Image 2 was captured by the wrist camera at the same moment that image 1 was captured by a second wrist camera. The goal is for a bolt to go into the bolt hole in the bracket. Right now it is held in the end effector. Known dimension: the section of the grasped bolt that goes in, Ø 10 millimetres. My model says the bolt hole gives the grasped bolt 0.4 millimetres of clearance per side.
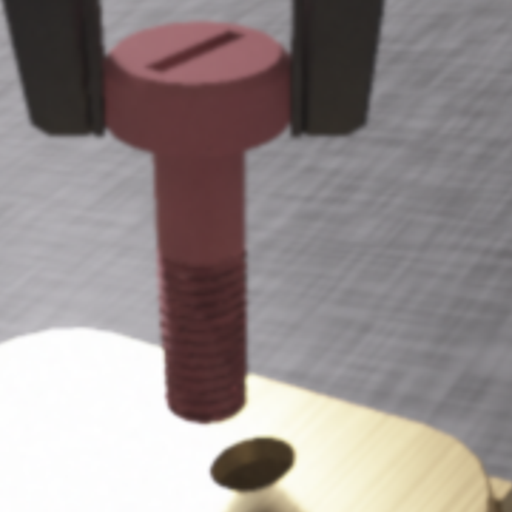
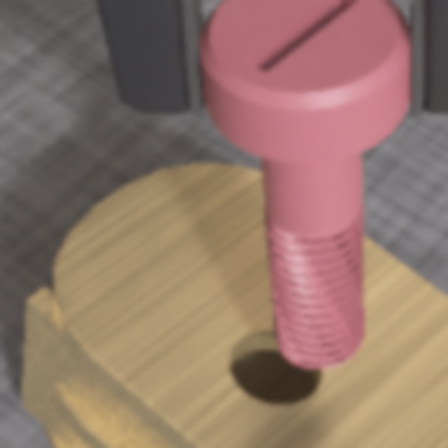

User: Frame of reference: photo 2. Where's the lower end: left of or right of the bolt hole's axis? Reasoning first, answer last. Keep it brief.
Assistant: Lower end at [320, 335], bolt hole at [276, 367]
Gap along the axis ≈ 8.5 mm
Pushed straight in, it lands at [307, 382]
Its miss has a component of 33.9 px right
Scale that way ≈ 8.9 px/mm
Offset = 33.9 / 8.9 = 3.8 mm
Final answer: Right
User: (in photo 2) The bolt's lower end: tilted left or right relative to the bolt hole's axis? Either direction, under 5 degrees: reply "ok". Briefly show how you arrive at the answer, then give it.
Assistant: Lower end at [320, 335]
30 mm back along its center line: [309, 135]
If it were straight, that would be at [374, 140]
The difference has a component of 63.9 px left
At about 10.57 px/mm, that's 63.9 / 10.57 = 6.0 mm
Its back end leans asin(6.0 / 30) = 12° that way, so its lower end points right
Final answer: Right
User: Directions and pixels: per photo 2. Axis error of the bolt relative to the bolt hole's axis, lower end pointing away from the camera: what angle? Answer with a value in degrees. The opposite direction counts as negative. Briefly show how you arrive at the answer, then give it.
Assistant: If it were straight, the bolt would be seen about 40° from end-on
It's seen about 39° from end-on
Its back end leans 40 - 39 = 1° toward the camera, so its lower end points away from the camera
Final answer: +1
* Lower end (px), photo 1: [206, 402]
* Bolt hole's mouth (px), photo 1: [252, 463]
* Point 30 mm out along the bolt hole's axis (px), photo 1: [192, 244]
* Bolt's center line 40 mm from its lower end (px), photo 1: [197, 79]
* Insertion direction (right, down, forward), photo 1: [0.20, 0.89, 0.40]
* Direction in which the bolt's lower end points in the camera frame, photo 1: [0.00, 0.91, 0.41]
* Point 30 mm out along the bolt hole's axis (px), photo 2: [321, 185]
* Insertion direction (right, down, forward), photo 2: [-0.20, 0.73, 0.66]
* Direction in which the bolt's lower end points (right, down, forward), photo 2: [0.00, 0.74, 0.67]
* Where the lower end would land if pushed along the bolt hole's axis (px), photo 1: [222, 460]
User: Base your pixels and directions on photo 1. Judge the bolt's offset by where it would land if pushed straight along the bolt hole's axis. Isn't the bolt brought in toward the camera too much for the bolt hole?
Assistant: No
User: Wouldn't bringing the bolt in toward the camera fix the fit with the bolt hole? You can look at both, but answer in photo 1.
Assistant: Yes
